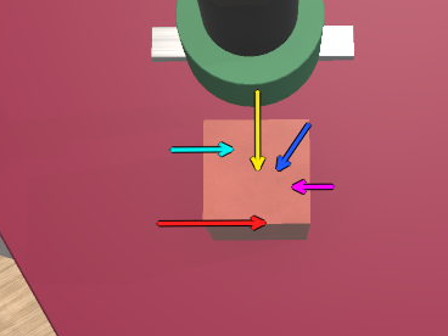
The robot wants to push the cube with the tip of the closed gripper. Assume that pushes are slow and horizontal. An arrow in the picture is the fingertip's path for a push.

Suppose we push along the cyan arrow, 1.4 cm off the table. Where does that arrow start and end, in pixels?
From (172, 149) to (230, 149)

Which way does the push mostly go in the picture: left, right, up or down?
right

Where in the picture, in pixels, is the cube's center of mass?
(258, 183)

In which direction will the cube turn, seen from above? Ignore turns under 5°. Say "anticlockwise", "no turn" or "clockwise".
clockwise
